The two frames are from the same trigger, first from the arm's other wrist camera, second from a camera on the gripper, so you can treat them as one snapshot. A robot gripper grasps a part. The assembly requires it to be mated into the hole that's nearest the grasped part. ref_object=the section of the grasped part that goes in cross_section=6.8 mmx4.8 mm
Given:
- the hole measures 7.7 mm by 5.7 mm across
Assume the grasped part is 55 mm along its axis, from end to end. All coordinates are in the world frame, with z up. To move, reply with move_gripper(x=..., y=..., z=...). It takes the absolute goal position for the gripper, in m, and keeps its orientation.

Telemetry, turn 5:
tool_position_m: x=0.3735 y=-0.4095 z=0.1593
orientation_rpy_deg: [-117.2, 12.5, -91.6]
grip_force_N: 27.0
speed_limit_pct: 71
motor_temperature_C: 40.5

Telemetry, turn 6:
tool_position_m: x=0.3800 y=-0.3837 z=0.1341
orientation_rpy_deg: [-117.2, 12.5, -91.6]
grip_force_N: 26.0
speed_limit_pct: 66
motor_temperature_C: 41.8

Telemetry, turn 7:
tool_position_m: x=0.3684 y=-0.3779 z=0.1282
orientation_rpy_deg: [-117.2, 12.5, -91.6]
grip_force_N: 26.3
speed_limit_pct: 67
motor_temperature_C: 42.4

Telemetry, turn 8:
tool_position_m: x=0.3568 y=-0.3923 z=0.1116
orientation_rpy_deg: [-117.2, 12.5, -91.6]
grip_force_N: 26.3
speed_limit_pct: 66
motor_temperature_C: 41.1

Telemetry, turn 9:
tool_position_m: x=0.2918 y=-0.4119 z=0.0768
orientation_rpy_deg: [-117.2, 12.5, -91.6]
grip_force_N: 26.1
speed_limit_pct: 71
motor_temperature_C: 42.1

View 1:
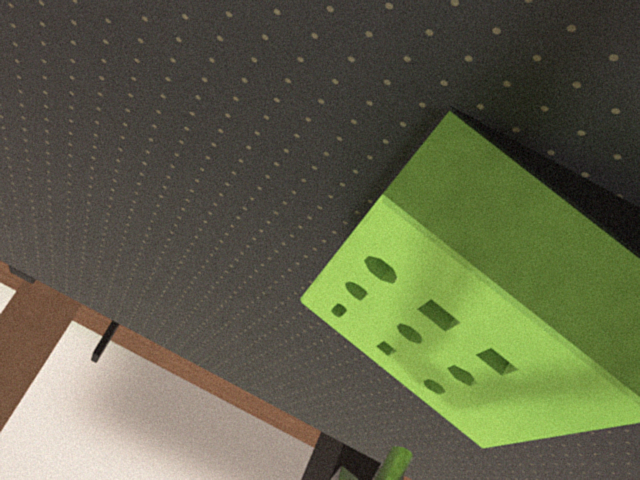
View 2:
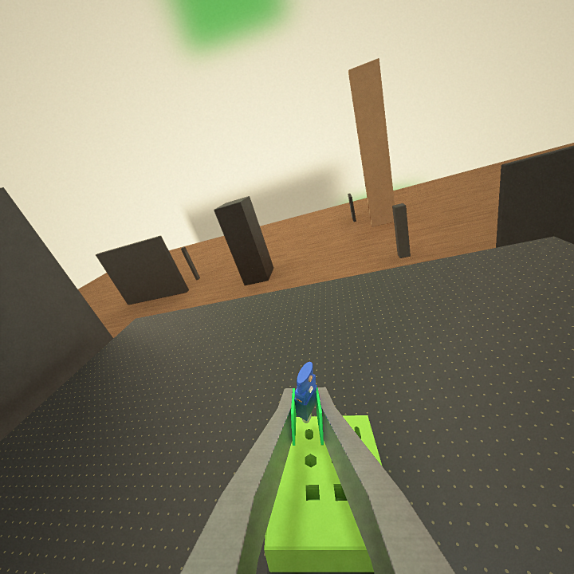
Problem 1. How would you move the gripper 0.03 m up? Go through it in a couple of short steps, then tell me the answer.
Now at x=0.2918 y=-0.4119 z=0.0768
Move by x=0.0000 y=0.0000 z=0.0300
x: 0.2918 + 0.0000 = 0.2918
y: -0.4119 + 0.0000 = -0.4119
z: 0.0768 + 0.0300 = 0.1068
Answer: move_gripper(x=0.2918, y=-0.4119, z=0.1068)
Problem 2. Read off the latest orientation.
[-117.2, 12.5, -91.6]
